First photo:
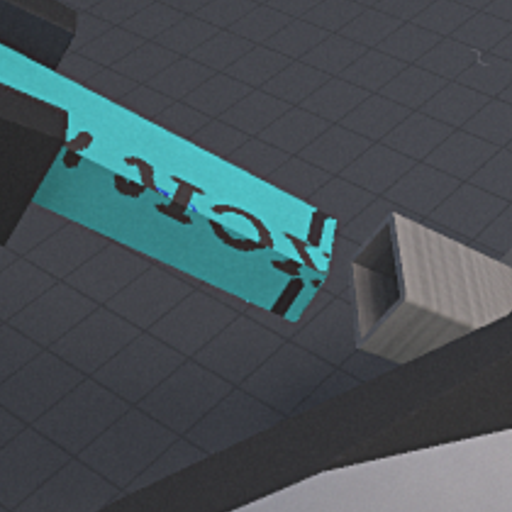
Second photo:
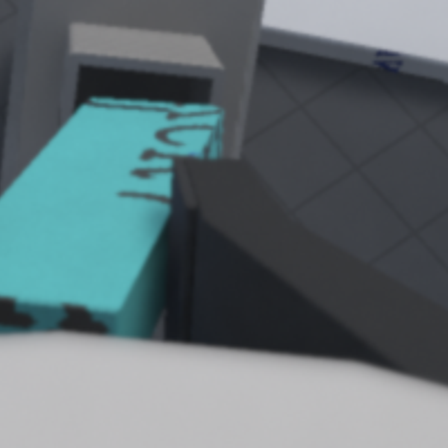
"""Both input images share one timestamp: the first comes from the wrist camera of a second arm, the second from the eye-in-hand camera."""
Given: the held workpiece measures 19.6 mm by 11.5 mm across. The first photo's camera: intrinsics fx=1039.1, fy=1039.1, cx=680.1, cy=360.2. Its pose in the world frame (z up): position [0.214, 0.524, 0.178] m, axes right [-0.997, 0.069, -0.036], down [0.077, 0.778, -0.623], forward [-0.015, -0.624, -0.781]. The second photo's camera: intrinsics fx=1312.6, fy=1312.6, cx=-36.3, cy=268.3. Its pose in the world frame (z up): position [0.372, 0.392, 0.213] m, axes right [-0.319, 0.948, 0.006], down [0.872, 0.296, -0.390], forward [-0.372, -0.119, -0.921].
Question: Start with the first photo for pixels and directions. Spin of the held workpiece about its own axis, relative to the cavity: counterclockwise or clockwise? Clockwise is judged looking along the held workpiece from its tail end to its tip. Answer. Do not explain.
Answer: counterclockwise
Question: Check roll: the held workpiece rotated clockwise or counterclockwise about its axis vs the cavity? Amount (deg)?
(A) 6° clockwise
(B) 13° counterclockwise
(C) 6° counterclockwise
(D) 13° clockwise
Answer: C
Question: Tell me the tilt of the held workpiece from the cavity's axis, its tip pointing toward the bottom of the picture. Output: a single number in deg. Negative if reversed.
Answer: +4
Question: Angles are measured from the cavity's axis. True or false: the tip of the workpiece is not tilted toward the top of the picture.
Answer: True
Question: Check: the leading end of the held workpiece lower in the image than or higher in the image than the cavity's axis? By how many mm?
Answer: 3 mm lower
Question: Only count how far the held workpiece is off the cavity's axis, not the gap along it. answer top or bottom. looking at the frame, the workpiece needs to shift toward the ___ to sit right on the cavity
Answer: top
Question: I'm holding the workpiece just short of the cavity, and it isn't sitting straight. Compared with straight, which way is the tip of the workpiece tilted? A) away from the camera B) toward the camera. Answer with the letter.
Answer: B
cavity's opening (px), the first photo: (375, 279)
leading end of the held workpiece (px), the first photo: (317, 270)
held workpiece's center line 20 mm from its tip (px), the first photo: (208, 216)
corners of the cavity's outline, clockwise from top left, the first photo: (388, 221), (400, 297), (361, 338), (352, 262)
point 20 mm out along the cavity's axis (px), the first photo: (276, 237)
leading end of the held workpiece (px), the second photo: (154, 140)
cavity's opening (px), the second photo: (140, 111)
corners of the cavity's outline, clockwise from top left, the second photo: (78, 64), (213, 78), (201, 158), (69, 143)
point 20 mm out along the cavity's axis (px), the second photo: (148, 141)
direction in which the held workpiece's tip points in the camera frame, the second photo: [0.31, -0.36, 0.88]
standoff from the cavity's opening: 11 mm
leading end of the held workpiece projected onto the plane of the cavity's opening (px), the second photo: (149, 124)
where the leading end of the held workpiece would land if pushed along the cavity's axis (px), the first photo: (370, 291)
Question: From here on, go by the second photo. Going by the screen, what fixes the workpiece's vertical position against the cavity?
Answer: Bring it higher
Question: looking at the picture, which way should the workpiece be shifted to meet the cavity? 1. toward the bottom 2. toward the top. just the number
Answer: 2
